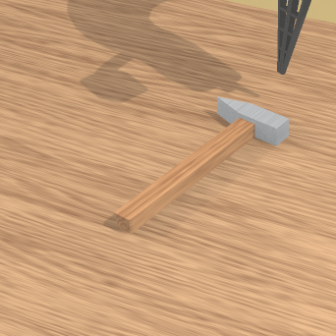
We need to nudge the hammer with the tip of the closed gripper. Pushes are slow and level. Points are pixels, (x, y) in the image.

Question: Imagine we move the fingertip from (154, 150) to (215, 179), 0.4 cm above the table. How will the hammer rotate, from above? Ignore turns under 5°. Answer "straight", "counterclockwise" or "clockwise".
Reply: counterclockwise
